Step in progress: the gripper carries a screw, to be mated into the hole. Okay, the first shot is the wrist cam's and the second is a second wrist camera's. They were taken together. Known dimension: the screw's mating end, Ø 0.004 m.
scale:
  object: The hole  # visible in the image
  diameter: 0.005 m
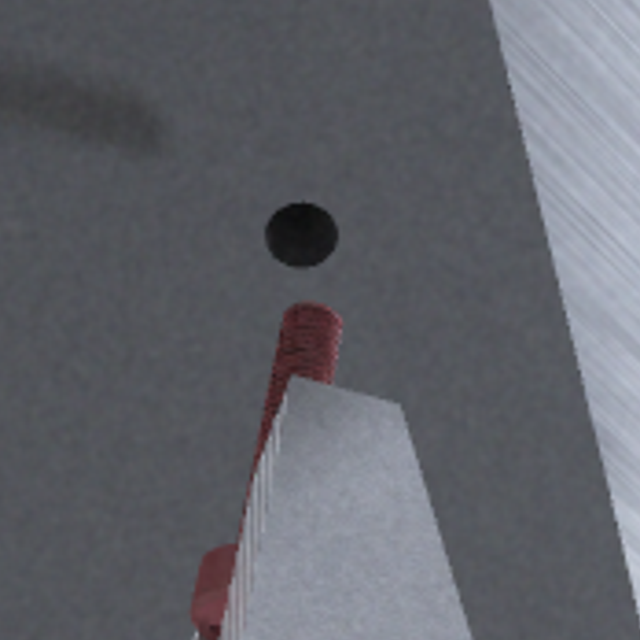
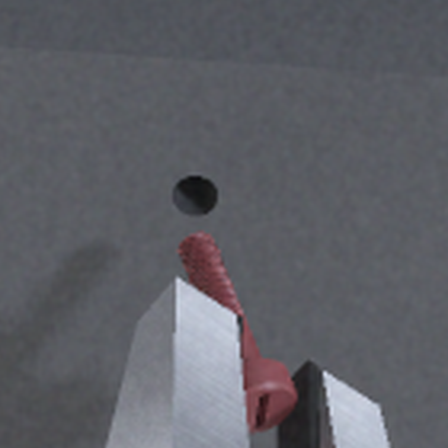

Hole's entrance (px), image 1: x=301, y=235
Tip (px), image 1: x=313, y=319
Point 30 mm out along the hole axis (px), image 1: x=309, y=482
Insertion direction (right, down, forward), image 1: [-0.01, -0.49, 0.87]
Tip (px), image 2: x=195, y=244
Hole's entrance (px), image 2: x=195, y=196
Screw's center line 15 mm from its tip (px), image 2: x=238, y=352
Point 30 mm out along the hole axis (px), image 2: x=186, y=349
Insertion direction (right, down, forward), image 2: [0.00, -0.59, 0.80]
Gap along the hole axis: 11.2 mm
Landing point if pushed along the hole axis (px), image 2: x=198, y=192
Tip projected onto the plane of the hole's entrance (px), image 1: x=310, y=237

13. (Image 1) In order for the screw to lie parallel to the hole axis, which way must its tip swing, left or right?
Left

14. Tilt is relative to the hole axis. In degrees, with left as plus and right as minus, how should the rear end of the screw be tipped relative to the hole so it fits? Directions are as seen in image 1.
-11°

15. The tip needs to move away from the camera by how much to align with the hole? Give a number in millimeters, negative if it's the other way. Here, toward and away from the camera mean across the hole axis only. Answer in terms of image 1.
-0.2

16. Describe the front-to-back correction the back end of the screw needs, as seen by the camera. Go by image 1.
Leaning toward the camera

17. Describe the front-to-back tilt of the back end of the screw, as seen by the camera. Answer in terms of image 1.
Leaning away from the camera

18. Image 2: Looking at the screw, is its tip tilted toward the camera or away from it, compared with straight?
toward
